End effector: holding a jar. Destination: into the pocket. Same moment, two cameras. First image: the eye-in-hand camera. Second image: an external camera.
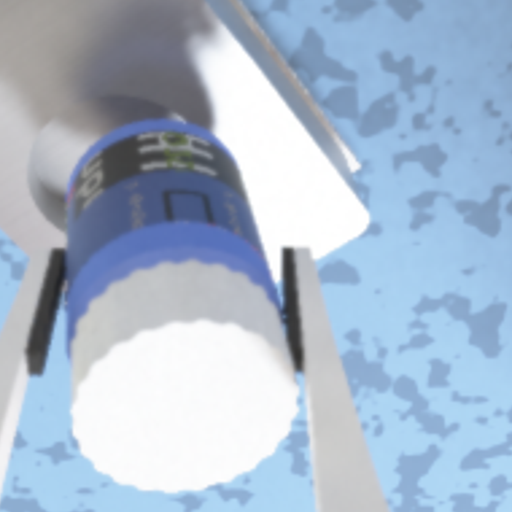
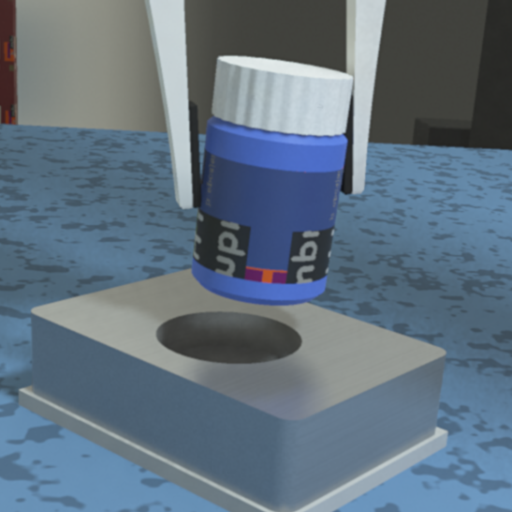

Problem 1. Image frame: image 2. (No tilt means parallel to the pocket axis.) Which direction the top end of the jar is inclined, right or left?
It is inclined to the right.

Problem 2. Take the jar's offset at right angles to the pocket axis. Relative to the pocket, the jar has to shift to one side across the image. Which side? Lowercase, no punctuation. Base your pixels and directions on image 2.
left

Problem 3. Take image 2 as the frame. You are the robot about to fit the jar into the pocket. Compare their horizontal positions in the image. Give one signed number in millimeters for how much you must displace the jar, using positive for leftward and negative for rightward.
+5.9 mm

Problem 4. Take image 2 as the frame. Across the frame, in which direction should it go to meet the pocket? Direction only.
left

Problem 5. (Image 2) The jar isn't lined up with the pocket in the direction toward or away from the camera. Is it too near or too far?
Too far

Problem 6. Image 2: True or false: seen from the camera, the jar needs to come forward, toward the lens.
True

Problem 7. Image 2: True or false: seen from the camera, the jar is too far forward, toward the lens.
False
